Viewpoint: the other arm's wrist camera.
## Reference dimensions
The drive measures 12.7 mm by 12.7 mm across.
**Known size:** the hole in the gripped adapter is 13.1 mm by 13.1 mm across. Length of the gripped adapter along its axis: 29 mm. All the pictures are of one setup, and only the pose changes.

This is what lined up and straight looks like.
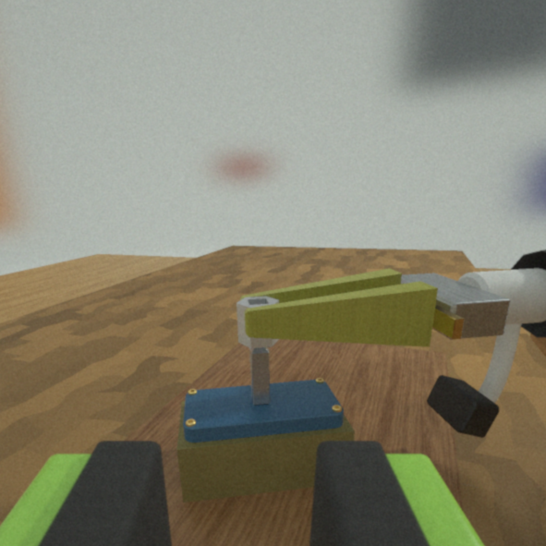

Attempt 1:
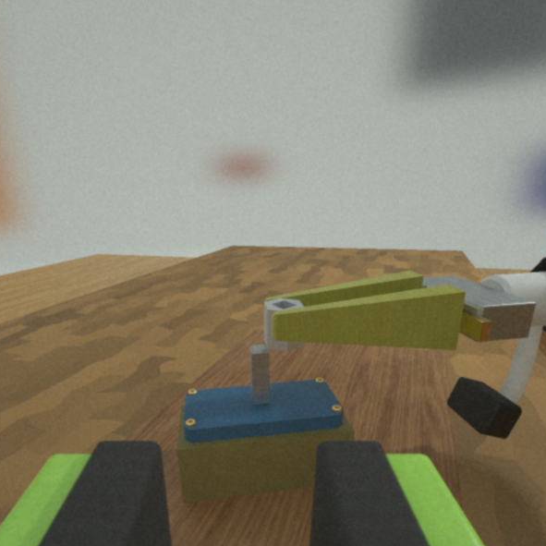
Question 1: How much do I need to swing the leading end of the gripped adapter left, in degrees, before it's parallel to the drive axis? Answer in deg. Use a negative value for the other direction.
-2
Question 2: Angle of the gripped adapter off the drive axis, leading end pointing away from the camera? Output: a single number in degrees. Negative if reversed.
+3

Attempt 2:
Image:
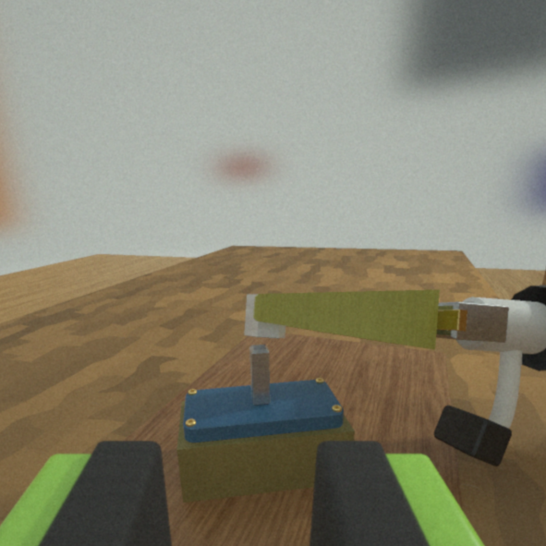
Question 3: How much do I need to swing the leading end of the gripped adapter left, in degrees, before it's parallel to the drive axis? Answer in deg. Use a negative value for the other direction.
-5
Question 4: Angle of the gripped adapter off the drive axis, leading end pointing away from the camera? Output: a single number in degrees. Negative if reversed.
-19

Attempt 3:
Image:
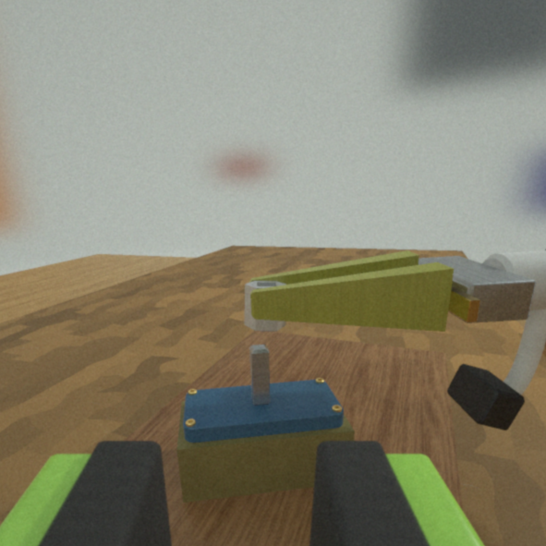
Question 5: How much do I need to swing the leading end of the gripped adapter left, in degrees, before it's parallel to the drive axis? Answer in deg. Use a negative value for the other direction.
-3
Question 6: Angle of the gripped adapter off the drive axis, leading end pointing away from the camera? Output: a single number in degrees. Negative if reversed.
-2
